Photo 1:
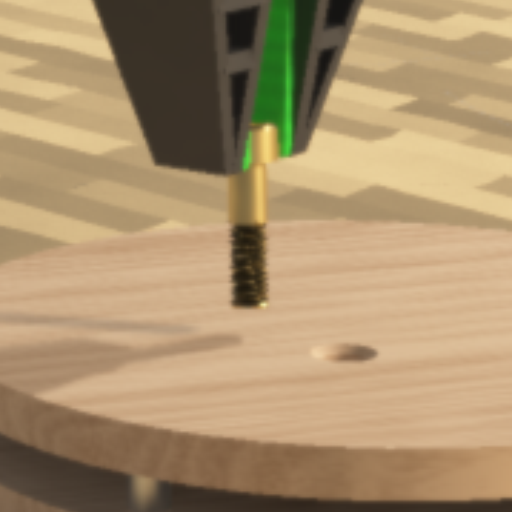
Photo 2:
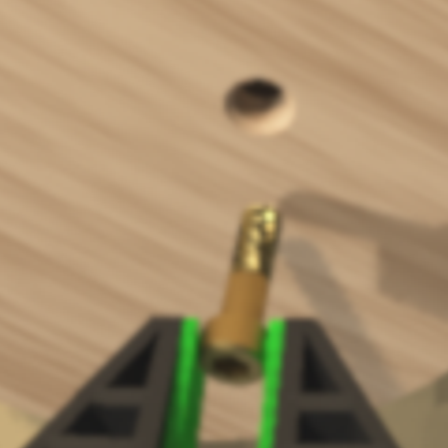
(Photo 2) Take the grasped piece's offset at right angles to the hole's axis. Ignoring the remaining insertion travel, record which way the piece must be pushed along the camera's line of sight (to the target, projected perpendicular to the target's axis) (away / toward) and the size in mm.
Toward, 13.6 mm

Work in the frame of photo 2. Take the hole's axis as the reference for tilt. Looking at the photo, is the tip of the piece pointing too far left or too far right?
It's pointing too far right.

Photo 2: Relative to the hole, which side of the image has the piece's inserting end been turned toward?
Right

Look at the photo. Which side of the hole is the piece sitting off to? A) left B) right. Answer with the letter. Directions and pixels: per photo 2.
B

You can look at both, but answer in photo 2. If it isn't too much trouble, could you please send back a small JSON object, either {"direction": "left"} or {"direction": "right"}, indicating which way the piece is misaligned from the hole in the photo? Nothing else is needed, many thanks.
{"direction": "right"}

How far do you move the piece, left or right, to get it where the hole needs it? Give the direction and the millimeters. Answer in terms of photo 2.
1.9 mm left

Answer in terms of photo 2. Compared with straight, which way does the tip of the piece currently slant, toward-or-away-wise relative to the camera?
Toward the camera

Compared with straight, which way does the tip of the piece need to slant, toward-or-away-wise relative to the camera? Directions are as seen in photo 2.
Away from the camera
